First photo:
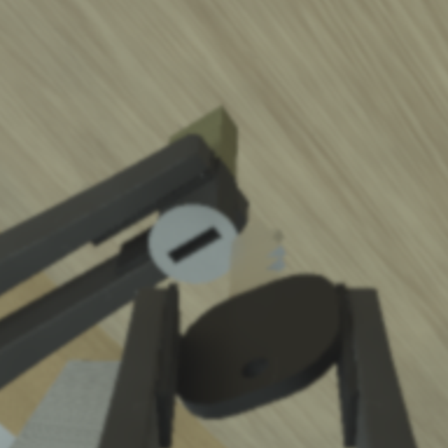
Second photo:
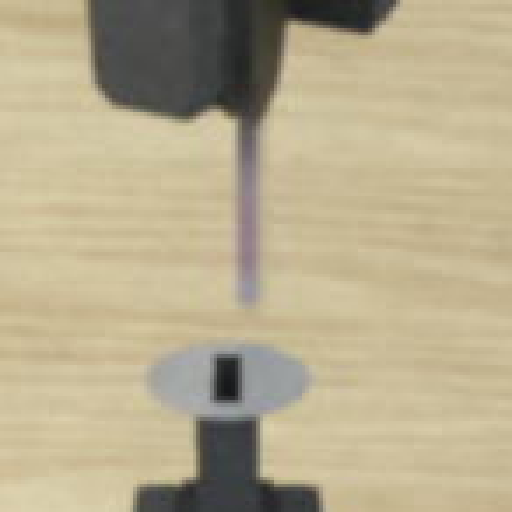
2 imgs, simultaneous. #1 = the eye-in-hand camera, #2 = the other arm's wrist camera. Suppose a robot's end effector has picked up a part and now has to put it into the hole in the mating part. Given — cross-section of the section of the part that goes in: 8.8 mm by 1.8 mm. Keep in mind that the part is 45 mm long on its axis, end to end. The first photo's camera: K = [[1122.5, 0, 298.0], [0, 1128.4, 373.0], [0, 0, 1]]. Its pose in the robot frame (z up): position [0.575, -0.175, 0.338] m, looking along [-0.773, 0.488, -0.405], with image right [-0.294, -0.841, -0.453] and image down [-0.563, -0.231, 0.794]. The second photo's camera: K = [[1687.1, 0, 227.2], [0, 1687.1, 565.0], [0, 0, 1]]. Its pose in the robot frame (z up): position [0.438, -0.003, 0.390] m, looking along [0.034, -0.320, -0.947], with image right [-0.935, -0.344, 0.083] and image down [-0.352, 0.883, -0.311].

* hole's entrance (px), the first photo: (194, 245)
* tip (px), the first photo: (258, 227)
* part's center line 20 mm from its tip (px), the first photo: (258, 294)
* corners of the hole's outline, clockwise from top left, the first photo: (166, 253), (213, 225), (222, 237), (175, 264)
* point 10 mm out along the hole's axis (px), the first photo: (191, 277)
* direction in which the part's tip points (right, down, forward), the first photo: [-0.03, -0.60, 0.80]
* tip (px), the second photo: (253, 312)
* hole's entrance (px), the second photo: (227, 378)
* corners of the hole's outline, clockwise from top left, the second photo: (213, 354), (242, 354), (242, 404), (212, 404)
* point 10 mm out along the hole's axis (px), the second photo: (227, 274)
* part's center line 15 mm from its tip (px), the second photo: (254, 157)
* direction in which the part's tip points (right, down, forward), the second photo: [0.00, 0.83, 0.56]
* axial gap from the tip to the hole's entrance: 1.3 mm
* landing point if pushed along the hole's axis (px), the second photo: (253, 324)
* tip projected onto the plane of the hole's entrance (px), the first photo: (258, 223)

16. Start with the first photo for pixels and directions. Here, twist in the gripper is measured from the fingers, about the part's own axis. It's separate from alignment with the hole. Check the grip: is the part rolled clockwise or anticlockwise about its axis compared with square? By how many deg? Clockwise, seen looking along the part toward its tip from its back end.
24° anticlockwise

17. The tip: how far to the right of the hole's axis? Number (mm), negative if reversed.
+10.3

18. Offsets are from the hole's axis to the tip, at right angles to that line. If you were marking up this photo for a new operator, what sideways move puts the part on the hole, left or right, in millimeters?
Left, 10.3 mm

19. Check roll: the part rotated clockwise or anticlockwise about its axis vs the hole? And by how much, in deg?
9° clockwise

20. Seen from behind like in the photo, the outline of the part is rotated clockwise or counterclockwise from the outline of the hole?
clockwise

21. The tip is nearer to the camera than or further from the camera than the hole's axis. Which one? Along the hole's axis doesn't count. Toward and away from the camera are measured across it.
nearer

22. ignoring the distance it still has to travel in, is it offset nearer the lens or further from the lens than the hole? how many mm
nearer the lens, 4.5 mm

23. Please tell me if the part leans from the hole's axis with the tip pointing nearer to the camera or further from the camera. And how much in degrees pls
0°

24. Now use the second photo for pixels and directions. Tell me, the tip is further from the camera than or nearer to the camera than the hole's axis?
further

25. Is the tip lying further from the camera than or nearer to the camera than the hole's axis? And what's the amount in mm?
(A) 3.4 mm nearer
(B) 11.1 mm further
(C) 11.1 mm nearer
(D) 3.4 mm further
B
